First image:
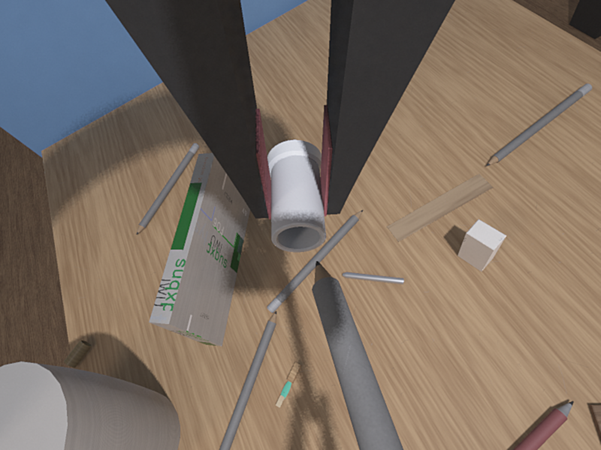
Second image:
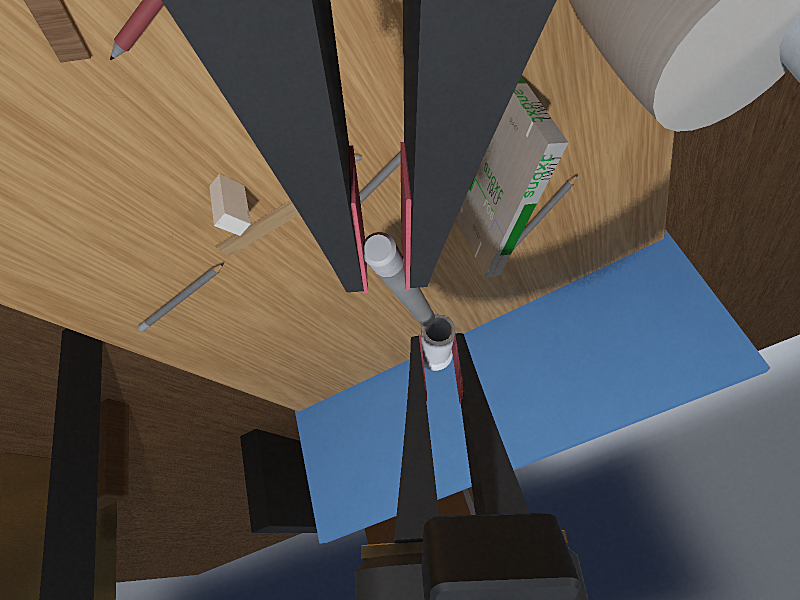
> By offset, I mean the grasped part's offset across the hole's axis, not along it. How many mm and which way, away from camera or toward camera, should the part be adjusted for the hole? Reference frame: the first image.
1.7 mm toward the camera.
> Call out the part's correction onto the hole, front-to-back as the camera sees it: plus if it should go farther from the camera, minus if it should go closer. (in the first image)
-1.7 mm
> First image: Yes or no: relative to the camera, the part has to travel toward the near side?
Yes
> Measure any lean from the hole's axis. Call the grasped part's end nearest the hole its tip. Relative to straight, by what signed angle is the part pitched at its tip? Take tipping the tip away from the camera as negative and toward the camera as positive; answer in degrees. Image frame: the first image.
-18°
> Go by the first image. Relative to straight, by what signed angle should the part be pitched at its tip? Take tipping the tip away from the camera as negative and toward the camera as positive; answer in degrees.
+18°
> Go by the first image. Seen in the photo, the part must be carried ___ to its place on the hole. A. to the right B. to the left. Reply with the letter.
B
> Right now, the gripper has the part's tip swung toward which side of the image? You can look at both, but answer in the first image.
Left
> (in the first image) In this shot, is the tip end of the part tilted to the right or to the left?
It's tilted to the left.
